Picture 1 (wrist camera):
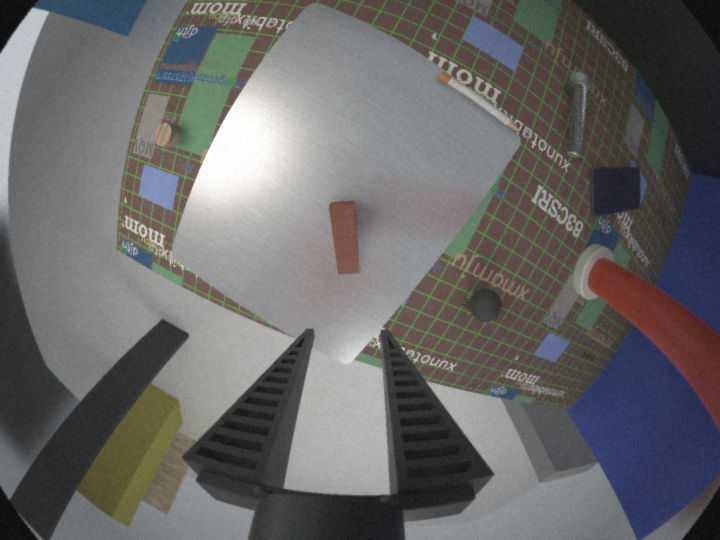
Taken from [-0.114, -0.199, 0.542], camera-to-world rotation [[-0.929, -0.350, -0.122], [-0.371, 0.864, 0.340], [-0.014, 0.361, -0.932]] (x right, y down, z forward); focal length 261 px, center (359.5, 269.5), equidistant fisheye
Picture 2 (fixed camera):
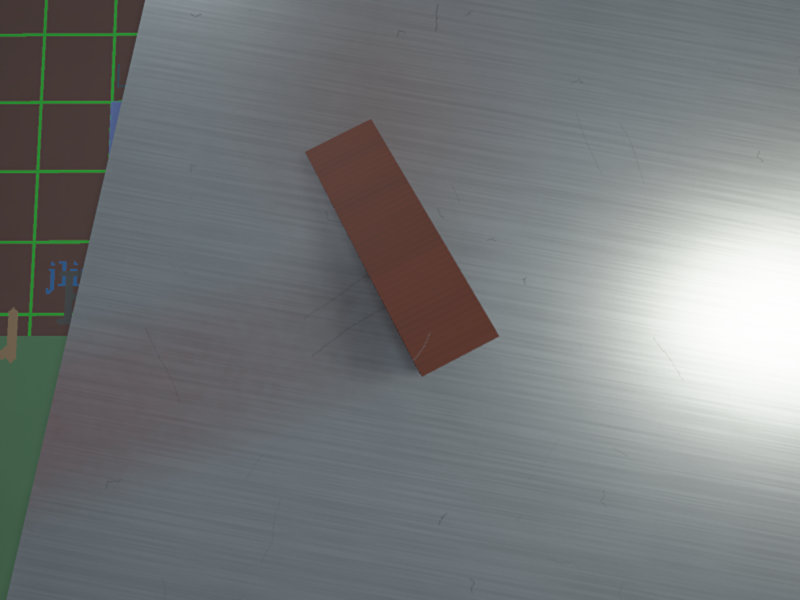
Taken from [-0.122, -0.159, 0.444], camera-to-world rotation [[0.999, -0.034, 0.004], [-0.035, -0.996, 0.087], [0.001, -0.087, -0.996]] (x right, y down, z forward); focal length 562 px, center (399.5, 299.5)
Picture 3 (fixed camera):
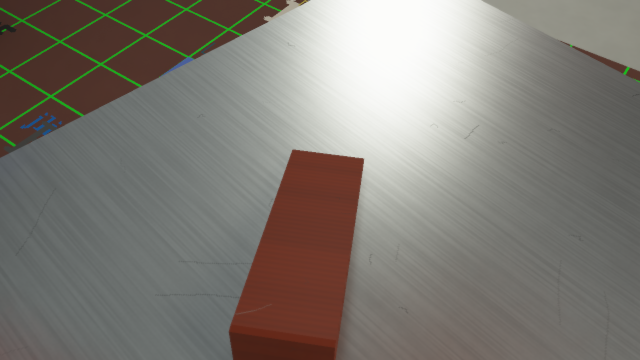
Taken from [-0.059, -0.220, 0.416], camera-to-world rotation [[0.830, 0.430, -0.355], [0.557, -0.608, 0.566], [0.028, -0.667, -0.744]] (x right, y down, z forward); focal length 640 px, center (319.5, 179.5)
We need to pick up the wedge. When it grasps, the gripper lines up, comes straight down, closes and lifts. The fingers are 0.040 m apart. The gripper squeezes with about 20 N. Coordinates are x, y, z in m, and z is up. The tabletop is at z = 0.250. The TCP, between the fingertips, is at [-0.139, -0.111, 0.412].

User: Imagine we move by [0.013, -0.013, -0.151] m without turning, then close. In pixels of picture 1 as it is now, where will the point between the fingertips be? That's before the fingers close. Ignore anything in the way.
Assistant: [348, 240]

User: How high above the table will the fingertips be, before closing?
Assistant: 0.011 m

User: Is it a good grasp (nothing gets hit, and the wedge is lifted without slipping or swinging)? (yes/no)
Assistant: yes
